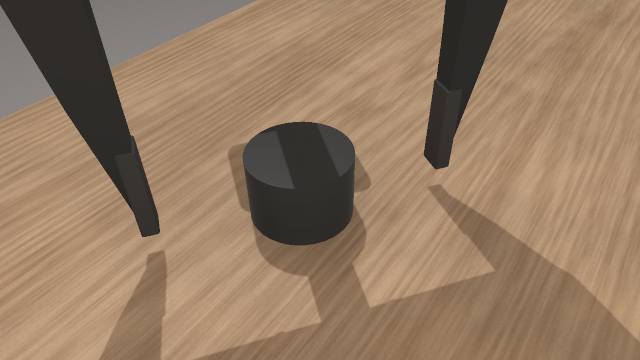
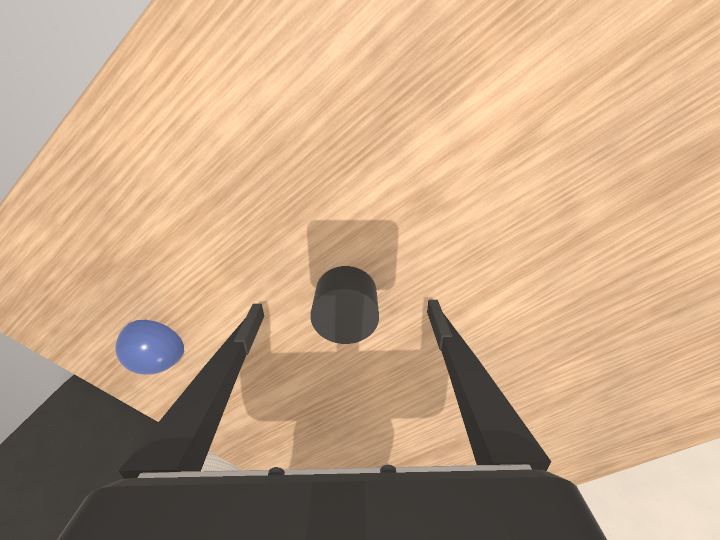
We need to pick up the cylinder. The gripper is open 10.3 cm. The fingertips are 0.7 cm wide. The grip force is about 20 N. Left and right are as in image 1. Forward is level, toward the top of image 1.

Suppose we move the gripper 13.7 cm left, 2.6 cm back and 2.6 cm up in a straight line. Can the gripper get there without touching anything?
No
